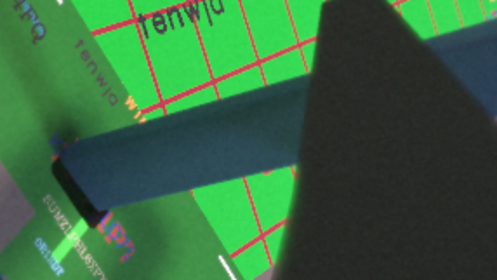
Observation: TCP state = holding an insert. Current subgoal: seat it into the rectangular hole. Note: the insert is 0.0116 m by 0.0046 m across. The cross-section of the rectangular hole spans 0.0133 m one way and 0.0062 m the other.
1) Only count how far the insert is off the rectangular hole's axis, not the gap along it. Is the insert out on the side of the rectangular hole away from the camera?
Yes

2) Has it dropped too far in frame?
No

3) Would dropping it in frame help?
Yes

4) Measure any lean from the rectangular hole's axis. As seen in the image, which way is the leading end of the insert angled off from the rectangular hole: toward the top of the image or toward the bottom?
bottom

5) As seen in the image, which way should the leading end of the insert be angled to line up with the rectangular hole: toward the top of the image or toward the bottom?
top

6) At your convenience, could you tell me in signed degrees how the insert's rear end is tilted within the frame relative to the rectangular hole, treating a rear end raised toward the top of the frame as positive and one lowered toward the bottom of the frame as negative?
+3°
